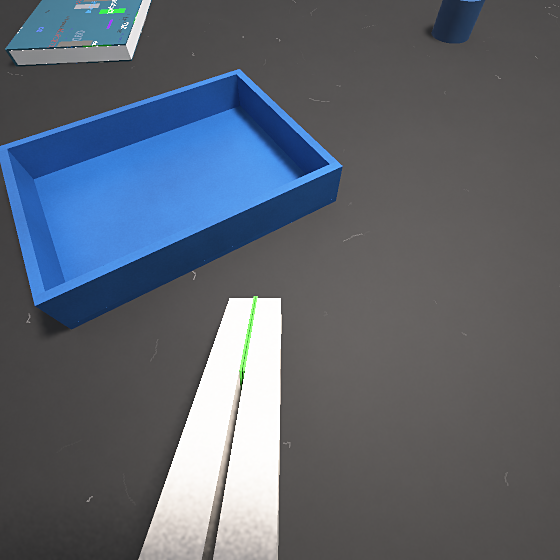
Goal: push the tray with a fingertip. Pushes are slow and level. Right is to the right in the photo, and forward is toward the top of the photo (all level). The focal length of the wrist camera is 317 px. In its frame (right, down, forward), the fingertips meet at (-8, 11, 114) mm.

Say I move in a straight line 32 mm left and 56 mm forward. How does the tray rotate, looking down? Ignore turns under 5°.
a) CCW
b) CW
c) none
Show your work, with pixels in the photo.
The push goes from (256, 311) to (189, 198).
In the photo, it goes mostly up.
The center of mass is at (173, 181). Projected to the push's height, it's at (170, 173).
The push's line passes through the center of mass.
Pushing up, through the center of mass, slides it with almost no turn.
Answer: c

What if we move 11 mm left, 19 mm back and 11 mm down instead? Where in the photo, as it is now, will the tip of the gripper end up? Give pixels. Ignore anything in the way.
(227, 373)
